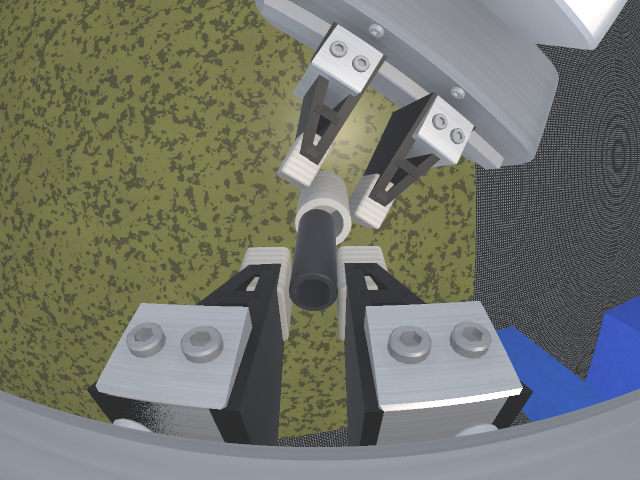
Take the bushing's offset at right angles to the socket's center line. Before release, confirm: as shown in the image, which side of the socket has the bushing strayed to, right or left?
Left

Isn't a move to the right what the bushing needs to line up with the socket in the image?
Yes

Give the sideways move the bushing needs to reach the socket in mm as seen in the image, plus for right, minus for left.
+2 mm
